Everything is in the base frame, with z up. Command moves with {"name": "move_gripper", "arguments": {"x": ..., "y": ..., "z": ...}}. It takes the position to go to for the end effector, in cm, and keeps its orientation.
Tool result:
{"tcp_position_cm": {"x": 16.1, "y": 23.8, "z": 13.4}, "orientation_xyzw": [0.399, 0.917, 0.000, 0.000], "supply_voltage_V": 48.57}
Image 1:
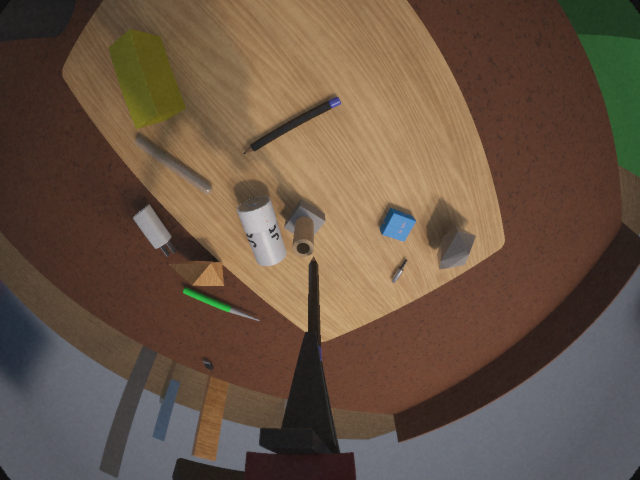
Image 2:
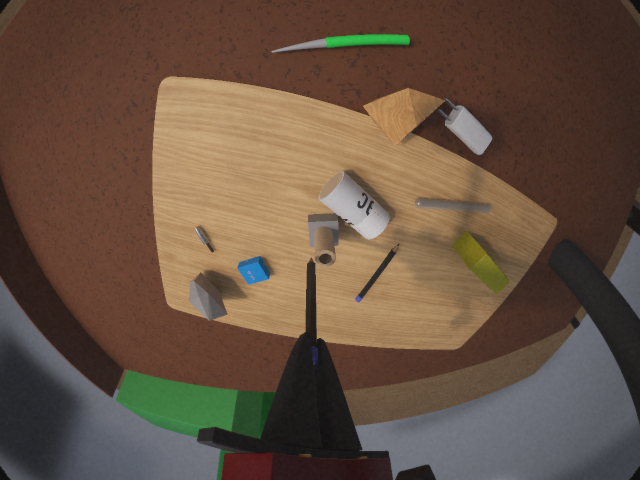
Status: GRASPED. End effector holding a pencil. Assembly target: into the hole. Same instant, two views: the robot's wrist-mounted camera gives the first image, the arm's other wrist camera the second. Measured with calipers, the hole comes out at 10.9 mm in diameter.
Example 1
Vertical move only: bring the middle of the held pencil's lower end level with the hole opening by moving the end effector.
{"name": "move_gripper", "arguments": {"x": 16.1, "y": 23.8, "z": 13.4}}
